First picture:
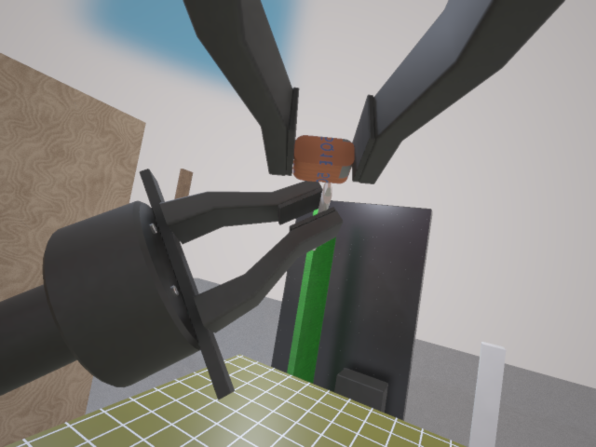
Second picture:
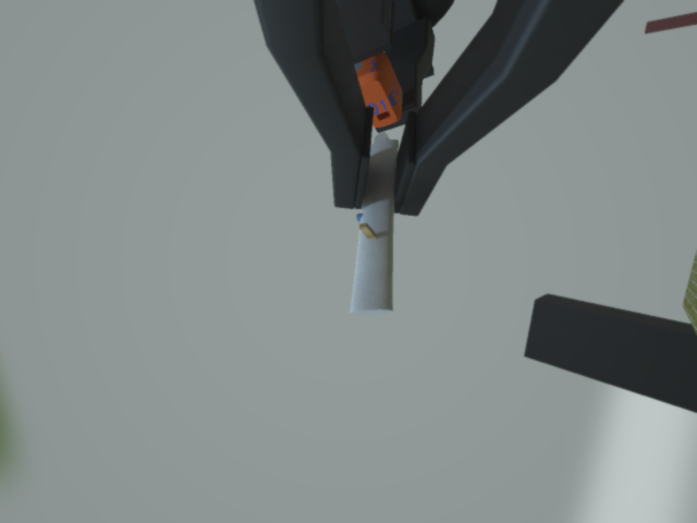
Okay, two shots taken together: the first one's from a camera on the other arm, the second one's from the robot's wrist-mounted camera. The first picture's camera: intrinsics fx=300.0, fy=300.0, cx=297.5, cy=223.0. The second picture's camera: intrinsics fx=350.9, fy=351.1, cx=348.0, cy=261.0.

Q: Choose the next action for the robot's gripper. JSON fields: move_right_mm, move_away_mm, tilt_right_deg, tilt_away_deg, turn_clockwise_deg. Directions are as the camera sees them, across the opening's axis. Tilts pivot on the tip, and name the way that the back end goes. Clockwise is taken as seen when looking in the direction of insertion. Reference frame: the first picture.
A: {"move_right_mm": 0.1, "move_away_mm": 0.0, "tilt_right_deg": 0, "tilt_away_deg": 0, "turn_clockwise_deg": 0}

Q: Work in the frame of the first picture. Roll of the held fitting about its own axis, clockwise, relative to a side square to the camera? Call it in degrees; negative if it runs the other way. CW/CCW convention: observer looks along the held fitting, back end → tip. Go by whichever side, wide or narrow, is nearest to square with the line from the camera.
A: 11

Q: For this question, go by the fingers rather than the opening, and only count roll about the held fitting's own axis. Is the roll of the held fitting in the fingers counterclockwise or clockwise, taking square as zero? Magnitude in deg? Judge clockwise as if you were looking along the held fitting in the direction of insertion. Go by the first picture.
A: Counterclockwise, 31°
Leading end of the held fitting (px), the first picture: [329, 185]
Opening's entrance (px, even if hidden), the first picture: [332, 173]
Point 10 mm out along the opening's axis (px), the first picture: [329, 184]
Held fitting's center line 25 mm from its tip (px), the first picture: [323, 208]
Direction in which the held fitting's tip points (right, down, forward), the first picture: [0.05, -0.43, -0.90]
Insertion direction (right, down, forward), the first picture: [0.05, -0.43, -0.90]
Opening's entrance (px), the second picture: [383, 116]
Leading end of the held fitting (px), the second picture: [382, 134]
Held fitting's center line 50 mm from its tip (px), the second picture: [375, 237]
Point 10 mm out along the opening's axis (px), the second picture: [382, 133]
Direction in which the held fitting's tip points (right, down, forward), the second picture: [0.09, -0.90, 0.44]
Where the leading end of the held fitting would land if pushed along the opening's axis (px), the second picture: [383, 115]
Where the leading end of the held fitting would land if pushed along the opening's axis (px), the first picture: [332, 173]
